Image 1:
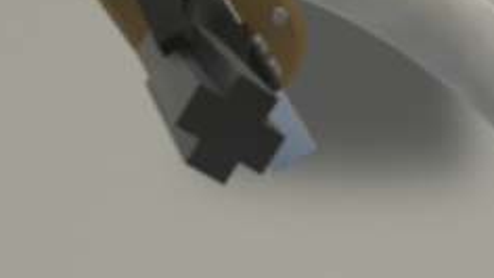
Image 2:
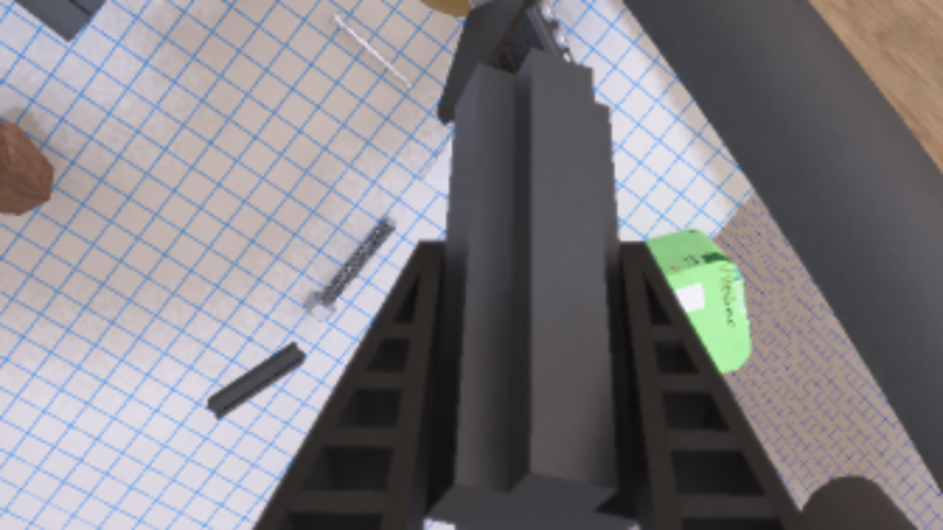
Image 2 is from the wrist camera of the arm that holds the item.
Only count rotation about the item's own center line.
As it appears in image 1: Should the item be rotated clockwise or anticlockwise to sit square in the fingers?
clockwise
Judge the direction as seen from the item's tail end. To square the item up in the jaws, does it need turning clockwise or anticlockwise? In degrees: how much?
anticlockwise, 24°
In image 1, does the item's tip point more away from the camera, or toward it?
toward
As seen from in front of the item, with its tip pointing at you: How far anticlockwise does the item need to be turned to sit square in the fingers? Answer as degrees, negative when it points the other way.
-24
